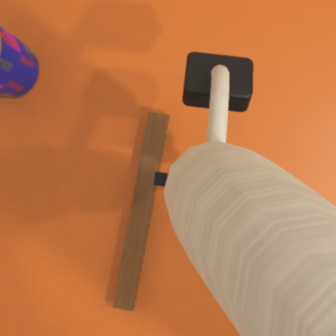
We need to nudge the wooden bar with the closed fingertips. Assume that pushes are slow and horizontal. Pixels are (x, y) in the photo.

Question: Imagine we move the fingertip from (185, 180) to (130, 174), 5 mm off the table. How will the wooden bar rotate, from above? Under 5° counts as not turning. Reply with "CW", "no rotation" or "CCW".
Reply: CCW
